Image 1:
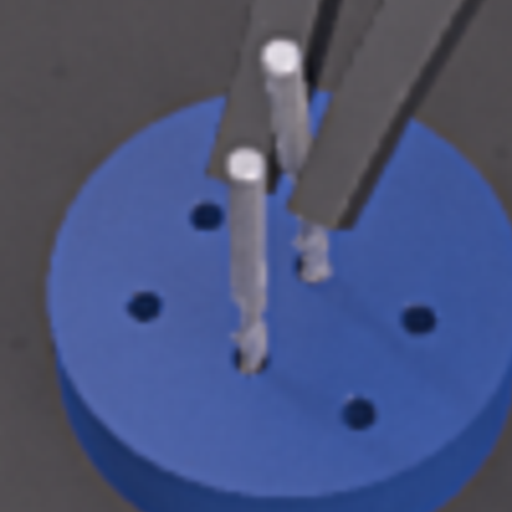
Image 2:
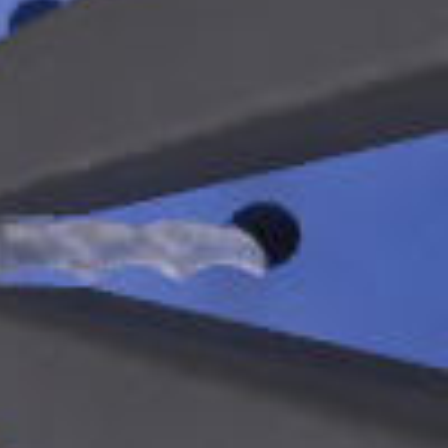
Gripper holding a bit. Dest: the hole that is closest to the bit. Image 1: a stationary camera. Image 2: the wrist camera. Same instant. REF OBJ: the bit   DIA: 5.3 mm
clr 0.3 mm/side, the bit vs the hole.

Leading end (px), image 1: (315, 274)
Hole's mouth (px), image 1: (311, 266)
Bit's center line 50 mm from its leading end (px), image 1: (293, 137)
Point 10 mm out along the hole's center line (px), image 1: (311, 234)
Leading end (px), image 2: (245, 250)
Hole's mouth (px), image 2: (261, 235)
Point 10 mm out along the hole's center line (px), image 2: (216, 234)
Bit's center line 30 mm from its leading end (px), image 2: (41, 250)
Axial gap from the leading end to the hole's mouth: 0 mm
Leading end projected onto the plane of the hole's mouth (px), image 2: (247, 250)
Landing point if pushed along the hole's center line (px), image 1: (315, 275)

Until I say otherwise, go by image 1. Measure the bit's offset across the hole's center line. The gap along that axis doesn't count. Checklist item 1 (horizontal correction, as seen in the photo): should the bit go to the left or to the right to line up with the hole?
Left

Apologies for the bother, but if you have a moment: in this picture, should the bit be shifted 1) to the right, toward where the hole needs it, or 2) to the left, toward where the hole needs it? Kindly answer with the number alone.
2

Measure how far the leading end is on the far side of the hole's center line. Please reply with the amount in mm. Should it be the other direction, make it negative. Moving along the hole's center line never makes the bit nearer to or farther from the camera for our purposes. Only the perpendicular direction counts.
-2

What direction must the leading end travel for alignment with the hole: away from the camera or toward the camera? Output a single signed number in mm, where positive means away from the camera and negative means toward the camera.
+2

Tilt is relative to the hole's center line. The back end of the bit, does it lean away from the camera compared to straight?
No

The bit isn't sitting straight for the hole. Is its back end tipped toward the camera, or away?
Toward

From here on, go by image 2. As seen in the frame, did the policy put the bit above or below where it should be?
Below

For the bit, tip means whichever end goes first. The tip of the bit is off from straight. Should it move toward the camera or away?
away

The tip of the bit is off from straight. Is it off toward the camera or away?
toward
